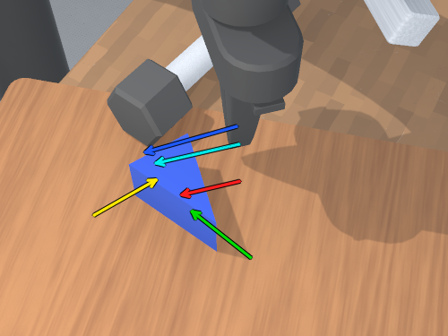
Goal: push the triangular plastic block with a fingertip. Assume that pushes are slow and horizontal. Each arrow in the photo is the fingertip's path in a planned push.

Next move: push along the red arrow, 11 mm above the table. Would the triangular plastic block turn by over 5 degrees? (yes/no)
no
